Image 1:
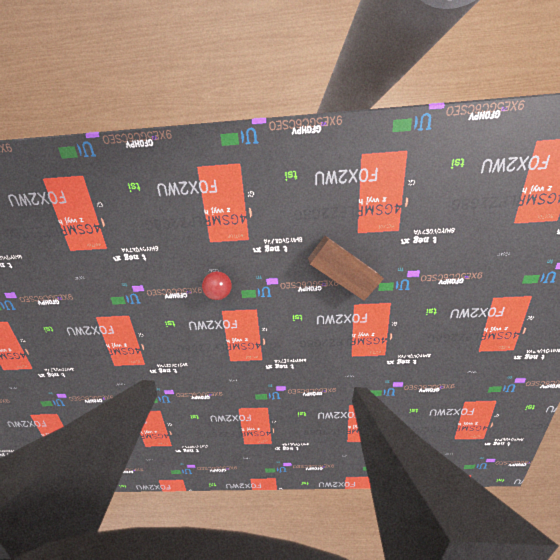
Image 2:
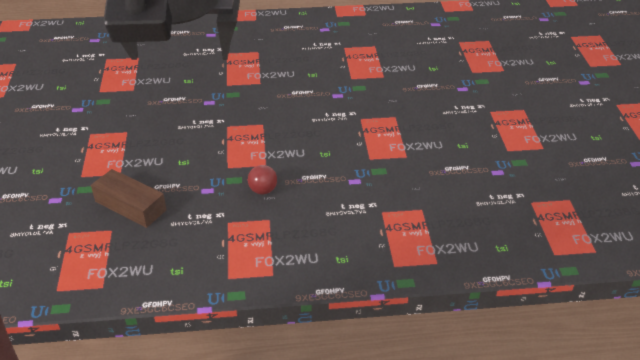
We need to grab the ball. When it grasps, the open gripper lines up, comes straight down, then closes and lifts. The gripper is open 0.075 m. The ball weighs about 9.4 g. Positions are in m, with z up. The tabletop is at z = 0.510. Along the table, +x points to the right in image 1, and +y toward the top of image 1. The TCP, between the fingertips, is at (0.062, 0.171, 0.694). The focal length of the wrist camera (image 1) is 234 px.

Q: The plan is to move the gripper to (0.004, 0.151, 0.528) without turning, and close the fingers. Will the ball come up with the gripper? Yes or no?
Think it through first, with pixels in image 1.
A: Open fingertips: (185, 281) and (255, 283)
Their height above the table: 0.018 m
Way in: clear.
The fingers overlap it by 0.013 m from their tips.
Width at the pads: 0.029 m
Once gripped, the pads press on it about 15° from head-on.
Weight: about 9.4 g
Center of mass: (217, 285), 0.005 m horizontally from the middle of where it's gripped
The pads can hold that.
Answer: Yes

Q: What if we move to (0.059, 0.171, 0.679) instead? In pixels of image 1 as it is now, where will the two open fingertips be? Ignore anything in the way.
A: (167, 361) and (337, 366)

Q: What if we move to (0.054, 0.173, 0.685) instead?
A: (147, 366) and (328, 372)
